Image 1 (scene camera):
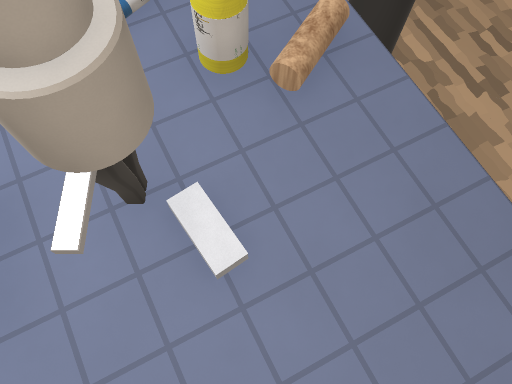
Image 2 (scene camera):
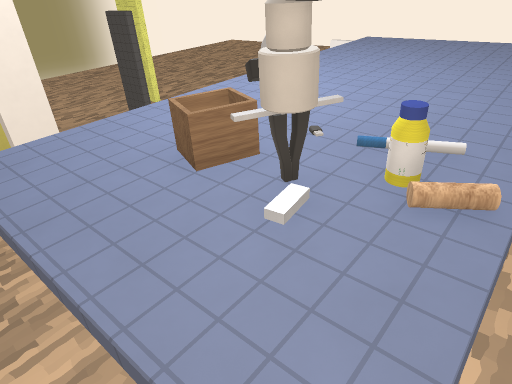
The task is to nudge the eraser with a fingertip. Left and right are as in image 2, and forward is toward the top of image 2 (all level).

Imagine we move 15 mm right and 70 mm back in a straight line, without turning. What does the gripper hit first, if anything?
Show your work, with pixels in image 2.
Path of the gripper's tip: (289, 178) to (309, 209)
Height above the table: 6 mm to 6 mm
After 16 mm, a finger hits the eraser at (291, 188).
Answer: The eraser
